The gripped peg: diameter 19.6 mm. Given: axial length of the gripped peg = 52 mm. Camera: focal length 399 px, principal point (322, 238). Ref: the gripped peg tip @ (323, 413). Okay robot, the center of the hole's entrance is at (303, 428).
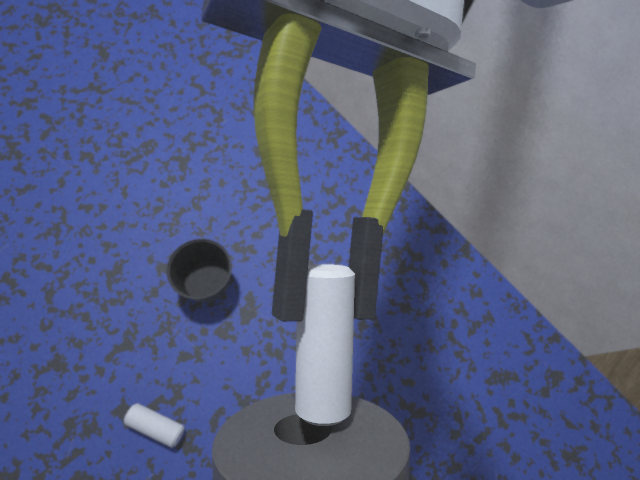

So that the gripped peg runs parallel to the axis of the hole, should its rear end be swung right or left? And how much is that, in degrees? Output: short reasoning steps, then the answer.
Tip at (323, 413)
50 mm back along its center line: (326, 272)
If it were straight, that would be at (323, 272)
The difference has a component of 2.5 px right
At about 2.93 px/mm, that's 2.5 / 2.93 = 0.9 mm
Its rear end leans asin(0.9 / 50) = 1° that way, so its tip points left
=> Left, 1°
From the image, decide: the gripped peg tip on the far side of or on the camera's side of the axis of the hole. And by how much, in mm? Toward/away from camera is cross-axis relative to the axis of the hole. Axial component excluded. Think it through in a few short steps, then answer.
Tip at (323, 413), hole at (303, 428)
Gap along the axis ≈ 3.6 mm
Pushed straight in, it lands at (323, 424)
Its miss has a component of 4.0 px away from the camera
Scale that way ≈ 1.54 px/mm
Offset = 4.0 / 1.54 = 2.6 mm
=> Far side, 2.6 mm
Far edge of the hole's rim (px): (303, 413)
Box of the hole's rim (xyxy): [274, 413, 331, 445]
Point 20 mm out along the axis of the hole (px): (303, 371)
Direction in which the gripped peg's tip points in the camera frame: [-0.02, 1.00, 0.07]
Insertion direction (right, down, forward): [0.00, 1.00, 0.07]
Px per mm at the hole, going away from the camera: 1.6
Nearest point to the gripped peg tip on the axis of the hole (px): (303, 418)
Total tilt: 1°
